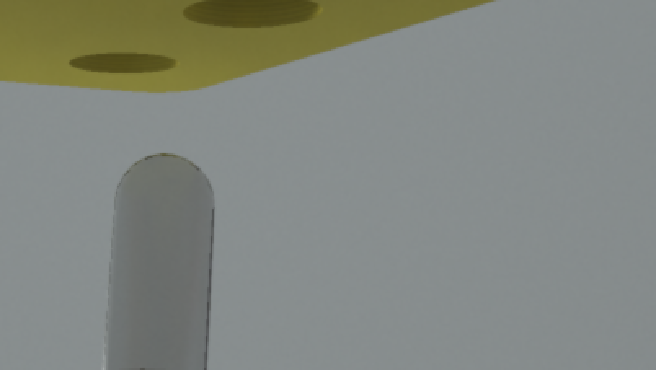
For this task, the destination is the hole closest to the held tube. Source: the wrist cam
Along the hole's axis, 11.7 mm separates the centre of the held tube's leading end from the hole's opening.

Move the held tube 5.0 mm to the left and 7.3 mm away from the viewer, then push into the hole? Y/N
No. Tilt the held tube's back end 3° to the right and 3° away from the viewer, pivoting on its tip. Then make that move, and push it straight in.
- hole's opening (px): (123, 63)
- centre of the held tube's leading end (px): (167, 155)
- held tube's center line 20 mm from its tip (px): (156, 338)
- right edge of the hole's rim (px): (178, 63)
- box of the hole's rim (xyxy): [68, 53, 178, 73]
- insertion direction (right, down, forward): [0.00, -0.99, 0.15]
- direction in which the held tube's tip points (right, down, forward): [0.06, -0.98, 0.19]
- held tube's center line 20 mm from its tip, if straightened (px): (167, 338)
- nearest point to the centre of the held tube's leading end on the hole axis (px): (123, 161)
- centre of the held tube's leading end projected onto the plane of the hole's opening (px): (166, 51)
